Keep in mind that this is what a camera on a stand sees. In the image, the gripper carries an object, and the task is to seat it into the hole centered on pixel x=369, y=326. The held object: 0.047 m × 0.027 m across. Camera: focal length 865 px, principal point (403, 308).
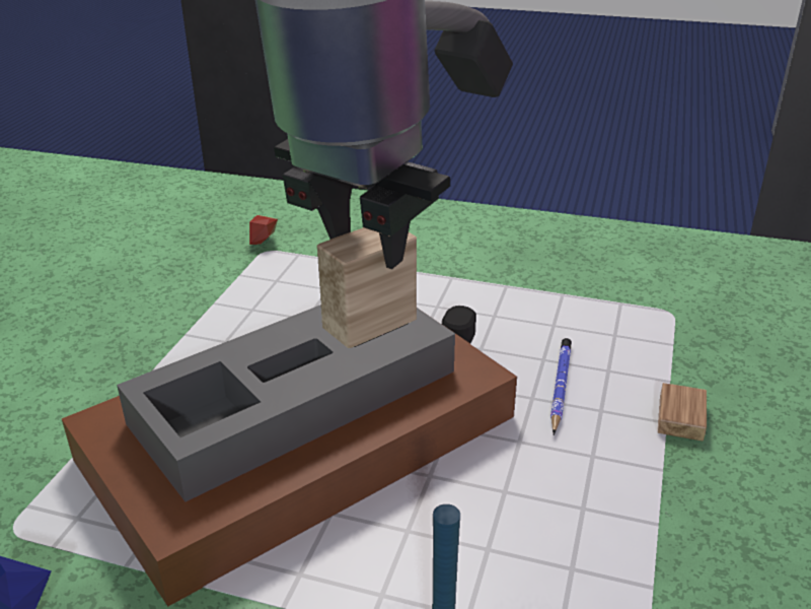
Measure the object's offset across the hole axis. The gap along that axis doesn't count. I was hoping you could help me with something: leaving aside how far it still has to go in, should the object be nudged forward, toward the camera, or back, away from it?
back
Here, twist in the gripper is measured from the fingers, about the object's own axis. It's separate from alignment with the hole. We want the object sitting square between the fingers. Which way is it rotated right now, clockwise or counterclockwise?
Right now it's rotated clockwise, by 17°.
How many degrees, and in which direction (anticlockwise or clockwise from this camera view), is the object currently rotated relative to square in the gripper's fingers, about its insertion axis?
17°, clockwise
